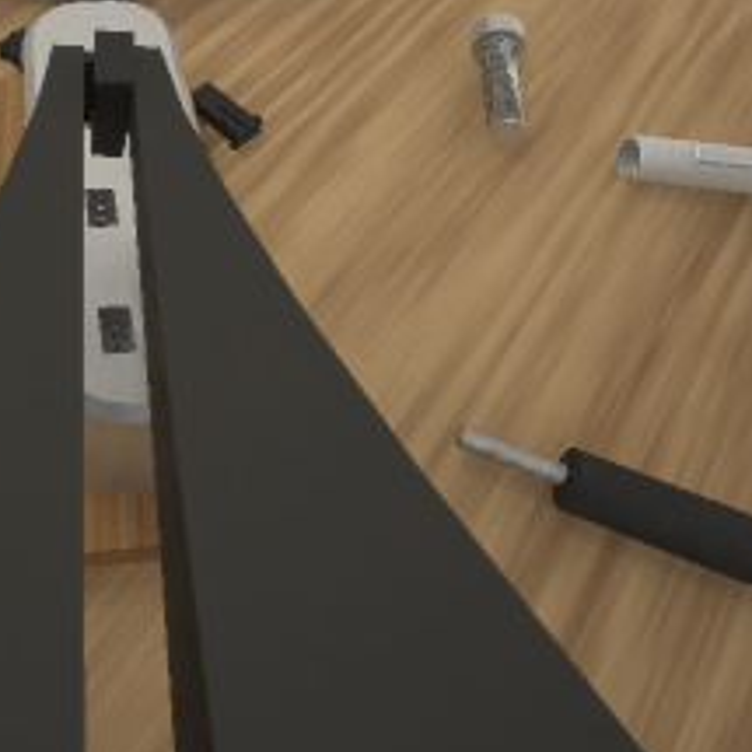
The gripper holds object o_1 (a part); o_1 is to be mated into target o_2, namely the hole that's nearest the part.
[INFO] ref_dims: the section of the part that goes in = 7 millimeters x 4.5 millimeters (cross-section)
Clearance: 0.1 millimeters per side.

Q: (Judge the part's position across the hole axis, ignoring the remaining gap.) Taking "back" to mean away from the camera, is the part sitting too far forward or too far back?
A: too far forward
